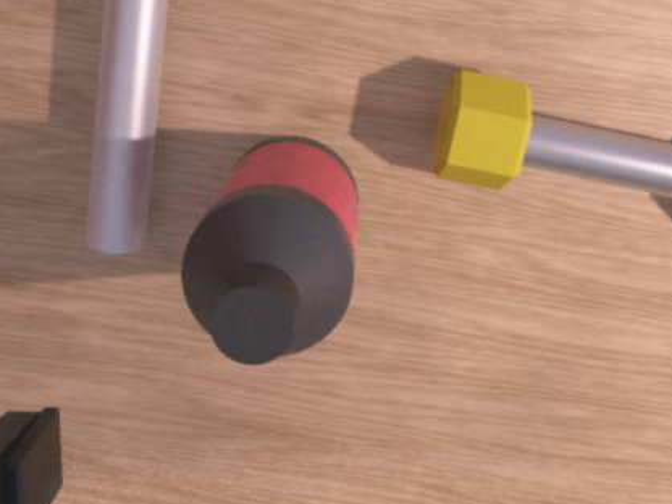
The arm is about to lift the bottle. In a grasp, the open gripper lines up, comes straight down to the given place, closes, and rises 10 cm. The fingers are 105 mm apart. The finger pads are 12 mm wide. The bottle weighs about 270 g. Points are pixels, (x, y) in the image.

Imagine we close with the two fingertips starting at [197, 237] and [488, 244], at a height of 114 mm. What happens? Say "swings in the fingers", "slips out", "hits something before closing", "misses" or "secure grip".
slips out
